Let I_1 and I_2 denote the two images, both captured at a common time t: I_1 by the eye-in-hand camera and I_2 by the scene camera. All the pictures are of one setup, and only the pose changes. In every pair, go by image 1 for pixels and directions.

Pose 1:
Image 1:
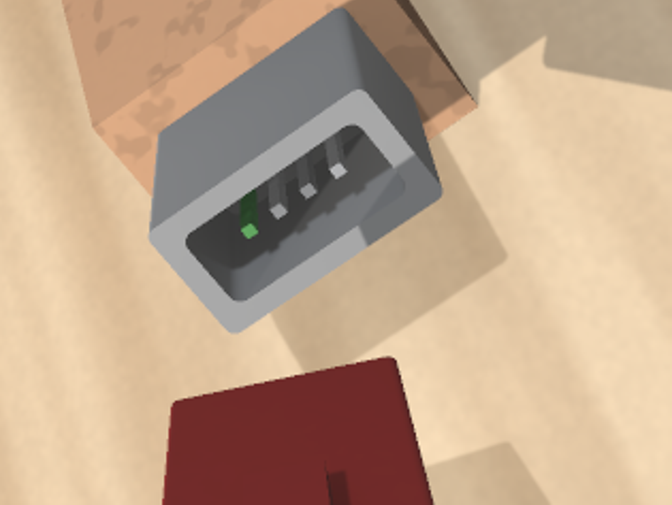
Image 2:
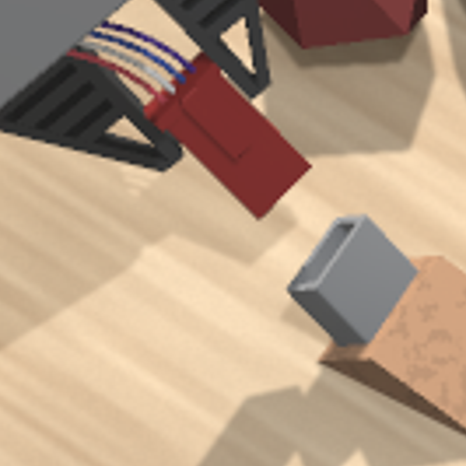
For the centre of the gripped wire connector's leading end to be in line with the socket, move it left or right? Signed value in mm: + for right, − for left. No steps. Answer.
+1
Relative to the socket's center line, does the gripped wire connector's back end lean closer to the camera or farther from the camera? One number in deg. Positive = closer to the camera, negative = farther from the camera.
+10
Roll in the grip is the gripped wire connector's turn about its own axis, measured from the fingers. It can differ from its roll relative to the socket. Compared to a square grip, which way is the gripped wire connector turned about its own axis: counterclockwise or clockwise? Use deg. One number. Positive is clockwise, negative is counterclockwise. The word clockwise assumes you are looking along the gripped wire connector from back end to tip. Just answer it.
-13
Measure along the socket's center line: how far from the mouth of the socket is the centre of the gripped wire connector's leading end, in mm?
10 mm

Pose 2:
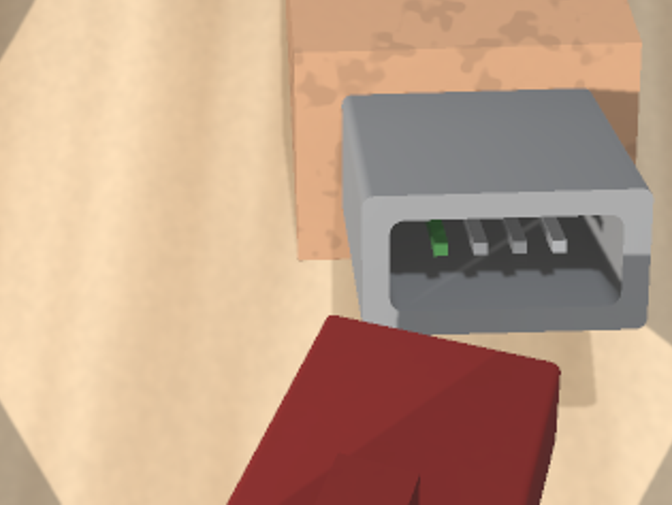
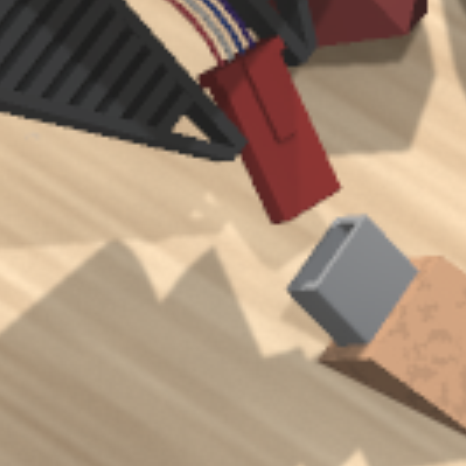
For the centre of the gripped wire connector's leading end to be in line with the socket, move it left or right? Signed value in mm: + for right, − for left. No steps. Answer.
+5
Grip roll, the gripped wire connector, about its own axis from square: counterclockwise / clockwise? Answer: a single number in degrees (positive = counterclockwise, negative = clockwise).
0
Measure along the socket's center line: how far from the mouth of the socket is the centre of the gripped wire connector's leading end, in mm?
5 mm

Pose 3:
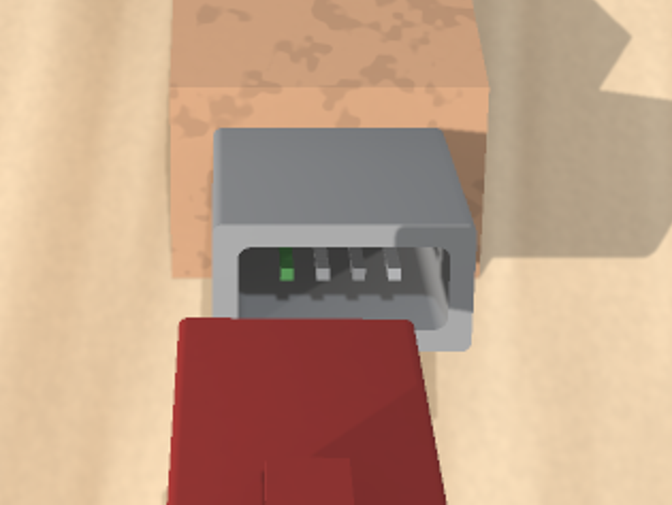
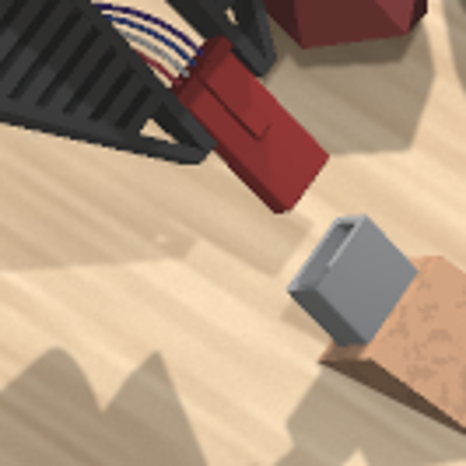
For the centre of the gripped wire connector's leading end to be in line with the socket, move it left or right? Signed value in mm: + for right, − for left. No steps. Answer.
+3
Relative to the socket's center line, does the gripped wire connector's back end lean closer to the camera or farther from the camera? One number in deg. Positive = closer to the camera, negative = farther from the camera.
-3
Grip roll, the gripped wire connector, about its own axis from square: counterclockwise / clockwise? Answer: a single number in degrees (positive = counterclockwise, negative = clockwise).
0
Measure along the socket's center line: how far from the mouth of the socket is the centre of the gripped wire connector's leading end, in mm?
10 mm

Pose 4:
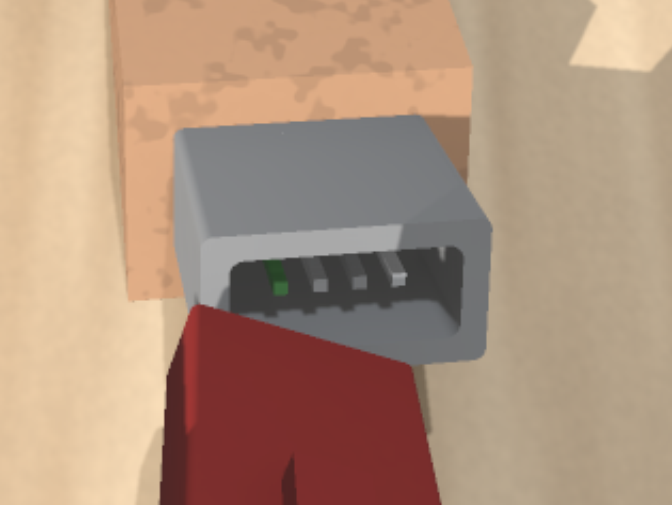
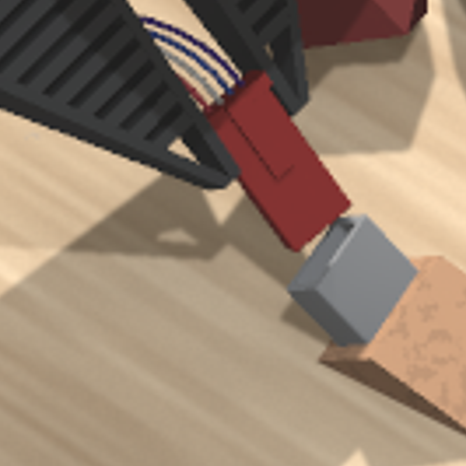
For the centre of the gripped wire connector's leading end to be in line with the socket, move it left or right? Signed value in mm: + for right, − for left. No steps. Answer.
+4
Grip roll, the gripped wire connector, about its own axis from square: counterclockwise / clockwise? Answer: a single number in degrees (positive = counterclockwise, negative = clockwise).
-18
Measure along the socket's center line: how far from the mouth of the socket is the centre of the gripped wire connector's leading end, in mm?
2 mm

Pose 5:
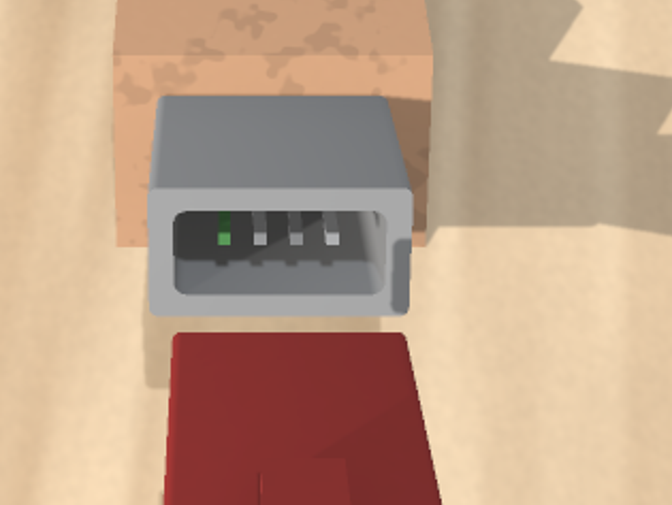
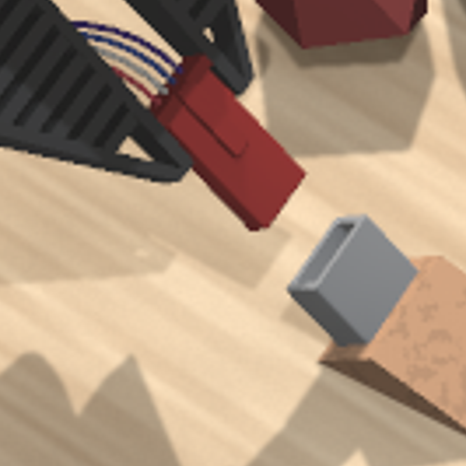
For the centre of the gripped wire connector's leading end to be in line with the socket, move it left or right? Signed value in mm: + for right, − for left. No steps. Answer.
0
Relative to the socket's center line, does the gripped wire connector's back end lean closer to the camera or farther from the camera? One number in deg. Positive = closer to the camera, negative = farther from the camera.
0
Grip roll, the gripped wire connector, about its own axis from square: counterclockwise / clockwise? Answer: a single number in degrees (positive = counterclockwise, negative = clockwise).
0
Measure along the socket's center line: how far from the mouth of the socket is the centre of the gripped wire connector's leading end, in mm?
11 mm

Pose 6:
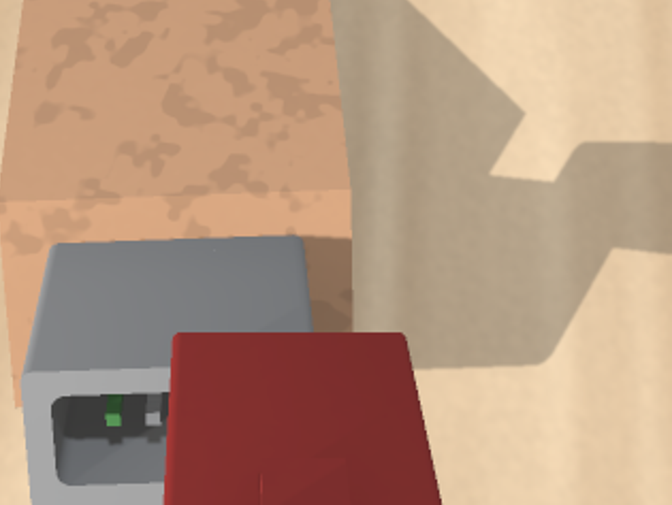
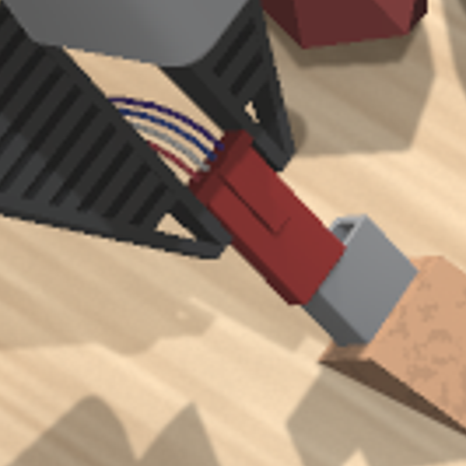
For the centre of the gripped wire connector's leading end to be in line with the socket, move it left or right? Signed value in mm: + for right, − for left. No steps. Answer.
-6
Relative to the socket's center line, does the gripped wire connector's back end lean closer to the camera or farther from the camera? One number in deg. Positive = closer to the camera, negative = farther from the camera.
0
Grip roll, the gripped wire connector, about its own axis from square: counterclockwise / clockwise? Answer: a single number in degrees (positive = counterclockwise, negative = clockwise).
0
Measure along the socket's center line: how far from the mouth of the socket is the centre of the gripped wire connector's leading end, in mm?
1 mm
